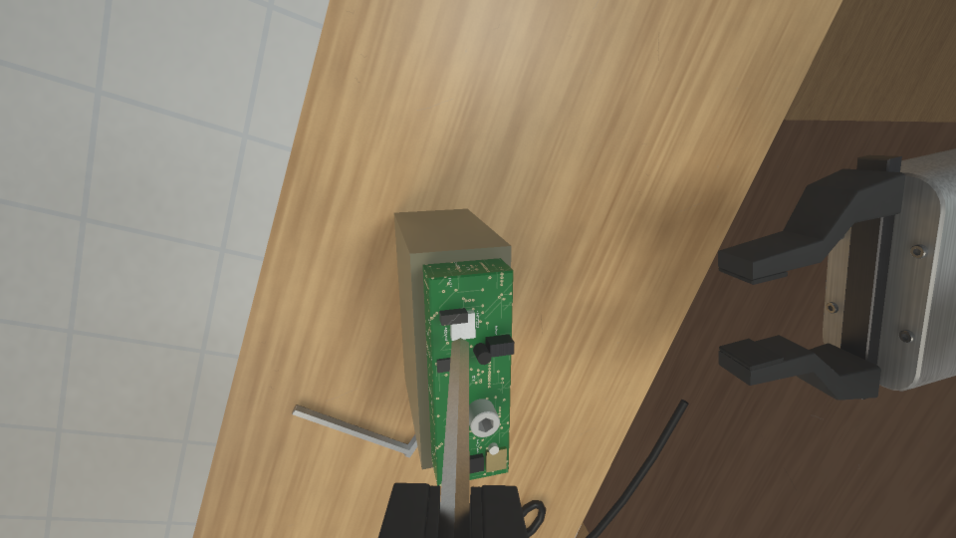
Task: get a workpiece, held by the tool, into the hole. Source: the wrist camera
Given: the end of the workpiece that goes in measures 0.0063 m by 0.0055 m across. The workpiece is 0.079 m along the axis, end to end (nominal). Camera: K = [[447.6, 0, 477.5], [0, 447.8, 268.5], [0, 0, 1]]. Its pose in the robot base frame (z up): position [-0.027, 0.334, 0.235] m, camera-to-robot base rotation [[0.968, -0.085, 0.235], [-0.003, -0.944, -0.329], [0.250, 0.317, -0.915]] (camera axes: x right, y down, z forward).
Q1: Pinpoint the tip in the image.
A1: (460, 345)
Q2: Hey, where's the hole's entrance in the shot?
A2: (485, 425)
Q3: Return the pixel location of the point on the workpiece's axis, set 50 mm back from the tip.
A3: (456, 457)
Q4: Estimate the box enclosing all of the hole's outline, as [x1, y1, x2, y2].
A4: [478, 418, 493, 432]
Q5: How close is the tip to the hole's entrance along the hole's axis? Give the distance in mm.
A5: 8.3 mm
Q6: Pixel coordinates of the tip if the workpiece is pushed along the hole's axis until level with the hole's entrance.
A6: (455, 334)
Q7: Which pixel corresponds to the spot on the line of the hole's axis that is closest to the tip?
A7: (491, 440)
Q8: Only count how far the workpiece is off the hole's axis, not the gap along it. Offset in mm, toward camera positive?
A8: 41.0 mm
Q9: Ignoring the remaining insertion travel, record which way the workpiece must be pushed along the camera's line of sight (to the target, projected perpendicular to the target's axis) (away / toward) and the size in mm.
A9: Away, 41.0 mm
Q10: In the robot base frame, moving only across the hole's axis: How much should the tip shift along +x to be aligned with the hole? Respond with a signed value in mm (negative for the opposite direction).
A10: 11.0
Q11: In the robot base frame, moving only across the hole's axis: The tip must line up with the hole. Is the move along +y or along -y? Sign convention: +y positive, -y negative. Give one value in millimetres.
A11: -39.6
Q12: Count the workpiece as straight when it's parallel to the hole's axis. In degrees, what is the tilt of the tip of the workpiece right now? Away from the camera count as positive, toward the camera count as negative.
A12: +4.6°
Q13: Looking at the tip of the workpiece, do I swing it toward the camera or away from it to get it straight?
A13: Toward
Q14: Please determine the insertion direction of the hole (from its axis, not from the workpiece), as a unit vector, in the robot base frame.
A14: [0.00, 0.00, -1.00]
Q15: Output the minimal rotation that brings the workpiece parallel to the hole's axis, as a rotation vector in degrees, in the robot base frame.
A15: [0, 13, 0]
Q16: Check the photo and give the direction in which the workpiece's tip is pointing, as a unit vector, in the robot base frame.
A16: [0.23, 0.00, -0.97]
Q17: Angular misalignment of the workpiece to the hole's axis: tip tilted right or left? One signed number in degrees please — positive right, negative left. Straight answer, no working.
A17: 12.5
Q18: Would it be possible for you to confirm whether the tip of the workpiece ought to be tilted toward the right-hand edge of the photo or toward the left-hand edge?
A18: It ought to be tilted toward the left-hand edge.
